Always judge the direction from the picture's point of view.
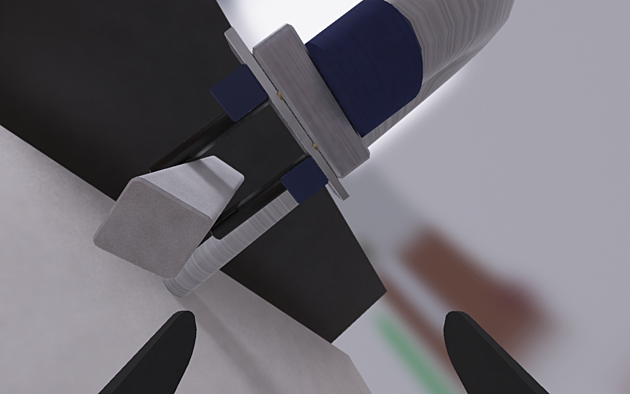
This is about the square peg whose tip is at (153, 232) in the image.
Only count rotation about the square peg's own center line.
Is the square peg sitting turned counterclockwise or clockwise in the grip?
counterclockwise

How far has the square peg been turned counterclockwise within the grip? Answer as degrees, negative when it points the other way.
17
